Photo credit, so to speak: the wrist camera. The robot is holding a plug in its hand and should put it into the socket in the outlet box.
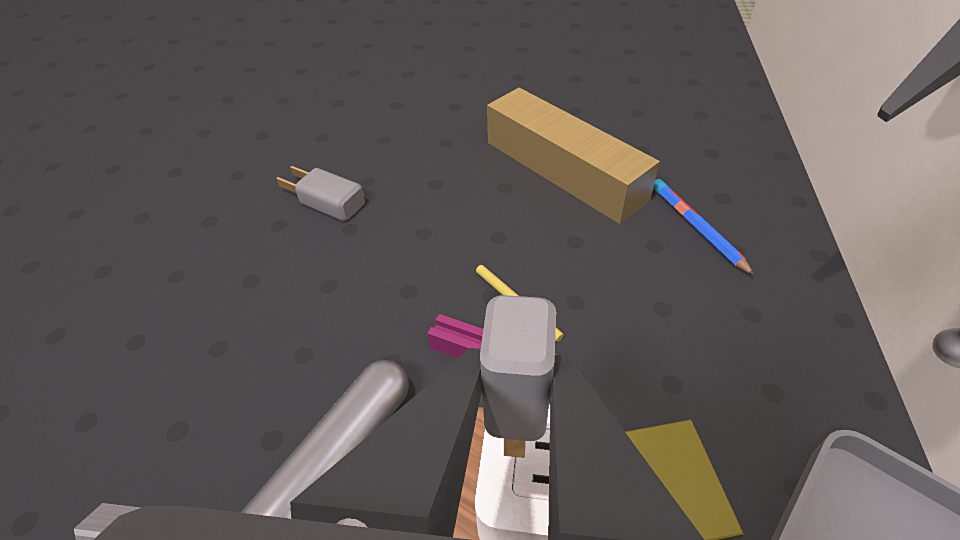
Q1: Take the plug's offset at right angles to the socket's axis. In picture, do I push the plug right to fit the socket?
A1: Yes
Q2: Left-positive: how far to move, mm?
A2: -10.2 mm
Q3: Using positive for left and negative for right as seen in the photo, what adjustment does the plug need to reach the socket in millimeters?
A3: -10.2 mm
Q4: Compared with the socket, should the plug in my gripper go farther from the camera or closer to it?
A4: It should go farther from the camera.
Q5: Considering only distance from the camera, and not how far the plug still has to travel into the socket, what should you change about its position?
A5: Move it farther from the camera
